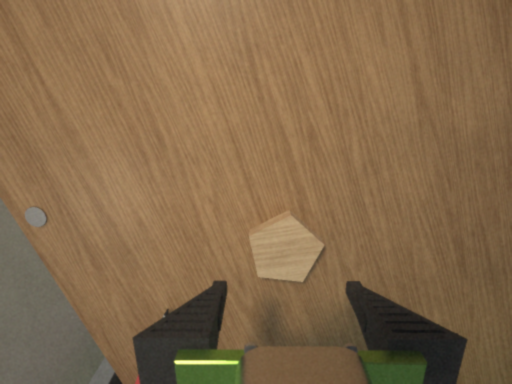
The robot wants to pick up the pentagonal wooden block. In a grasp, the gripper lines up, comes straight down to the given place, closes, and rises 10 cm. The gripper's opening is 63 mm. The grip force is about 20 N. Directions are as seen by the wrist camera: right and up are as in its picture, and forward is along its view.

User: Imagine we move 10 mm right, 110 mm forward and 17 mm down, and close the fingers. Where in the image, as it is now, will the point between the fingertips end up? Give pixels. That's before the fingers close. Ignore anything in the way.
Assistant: (284, 265)

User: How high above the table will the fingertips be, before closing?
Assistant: 10 mm

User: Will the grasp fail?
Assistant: No

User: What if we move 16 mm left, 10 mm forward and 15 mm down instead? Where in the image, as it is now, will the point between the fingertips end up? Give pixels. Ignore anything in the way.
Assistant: (255, 307)

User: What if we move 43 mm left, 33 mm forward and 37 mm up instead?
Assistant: (214, 212)
